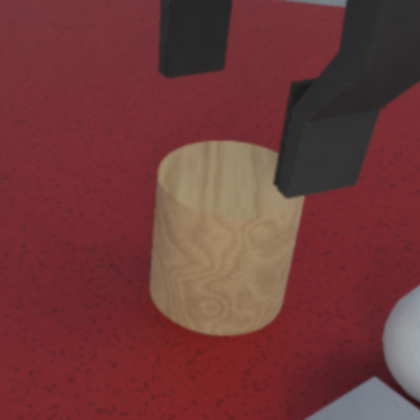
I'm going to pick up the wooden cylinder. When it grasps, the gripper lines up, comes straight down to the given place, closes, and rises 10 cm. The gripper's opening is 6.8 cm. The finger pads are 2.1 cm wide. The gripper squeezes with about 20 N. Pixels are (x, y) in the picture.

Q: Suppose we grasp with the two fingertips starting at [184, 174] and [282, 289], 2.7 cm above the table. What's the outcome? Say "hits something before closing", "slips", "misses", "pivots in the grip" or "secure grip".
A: secure grip
